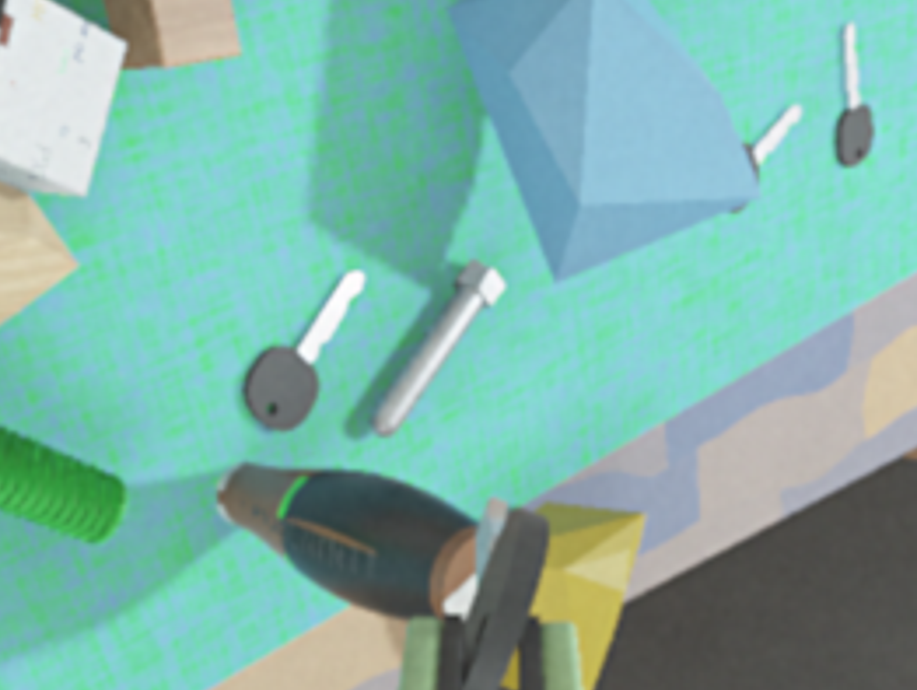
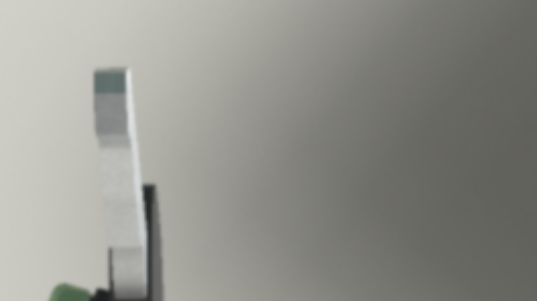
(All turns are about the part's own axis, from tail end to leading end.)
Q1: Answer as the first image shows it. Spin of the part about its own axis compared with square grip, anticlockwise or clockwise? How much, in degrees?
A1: 19.8 degrees clockwise

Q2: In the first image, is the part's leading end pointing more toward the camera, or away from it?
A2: away

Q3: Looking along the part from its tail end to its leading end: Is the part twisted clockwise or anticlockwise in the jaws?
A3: clockwise

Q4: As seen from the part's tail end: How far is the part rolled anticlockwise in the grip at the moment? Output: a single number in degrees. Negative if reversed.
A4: -19.8
